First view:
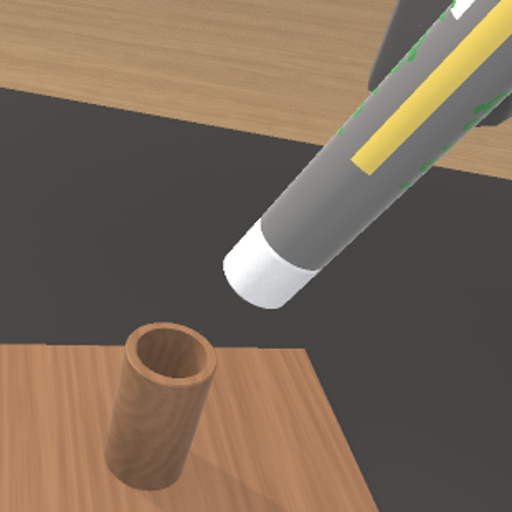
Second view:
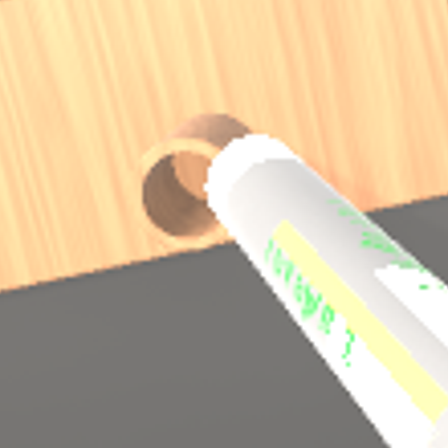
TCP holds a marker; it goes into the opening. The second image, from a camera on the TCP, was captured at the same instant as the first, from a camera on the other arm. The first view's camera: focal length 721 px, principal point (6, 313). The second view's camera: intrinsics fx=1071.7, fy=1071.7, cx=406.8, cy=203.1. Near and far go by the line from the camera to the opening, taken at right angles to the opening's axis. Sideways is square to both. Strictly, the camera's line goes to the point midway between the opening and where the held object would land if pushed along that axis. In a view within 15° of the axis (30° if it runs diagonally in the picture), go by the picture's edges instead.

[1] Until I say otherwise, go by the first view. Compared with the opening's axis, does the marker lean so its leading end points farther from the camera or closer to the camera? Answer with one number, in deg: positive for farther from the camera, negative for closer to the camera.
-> 3
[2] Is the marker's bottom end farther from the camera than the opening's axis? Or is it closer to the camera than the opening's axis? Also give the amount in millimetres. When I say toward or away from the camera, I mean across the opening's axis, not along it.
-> farther, 8.9 mm
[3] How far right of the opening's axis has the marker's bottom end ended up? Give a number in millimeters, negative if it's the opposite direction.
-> 13.0
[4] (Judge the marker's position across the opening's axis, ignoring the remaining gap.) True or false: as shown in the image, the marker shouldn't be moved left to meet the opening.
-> False
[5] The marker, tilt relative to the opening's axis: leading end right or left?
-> left
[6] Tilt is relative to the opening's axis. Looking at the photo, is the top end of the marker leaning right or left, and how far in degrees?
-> Right, 20°
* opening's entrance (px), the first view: (171, 352)
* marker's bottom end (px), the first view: (253, 281)
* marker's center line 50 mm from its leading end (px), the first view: (422, 108)
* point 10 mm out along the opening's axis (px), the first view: (179, 321)
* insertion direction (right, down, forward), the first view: [-0.04, 0.74, 0.67]
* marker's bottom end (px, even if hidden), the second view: (253, 181)
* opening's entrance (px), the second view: (186, 195)
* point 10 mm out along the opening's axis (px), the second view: (178, 205)
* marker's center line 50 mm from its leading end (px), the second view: (349, 285)
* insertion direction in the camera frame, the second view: [-0.05, -0.20, 0.98]
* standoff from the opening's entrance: 19.9 mm
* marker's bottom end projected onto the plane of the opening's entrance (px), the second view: (262, 162)
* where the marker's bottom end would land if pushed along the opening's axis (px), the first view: (231, 344)
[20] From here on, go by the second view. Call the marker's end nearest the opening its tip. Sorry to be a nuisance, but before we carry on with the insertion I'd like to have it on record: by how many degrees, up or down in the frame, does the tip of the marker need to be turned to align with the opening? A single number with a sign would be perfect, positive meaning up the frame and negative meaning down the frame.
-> -6°
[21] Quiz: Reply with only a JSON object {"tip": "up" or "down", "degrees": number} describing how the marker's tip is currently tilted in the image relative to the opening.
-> {"tip": "up", "degrees": 6}
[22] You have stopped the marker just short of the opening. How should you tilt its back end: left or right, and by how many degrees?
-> Left, 19°
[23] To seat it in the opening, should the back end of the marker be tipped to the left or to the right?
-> left
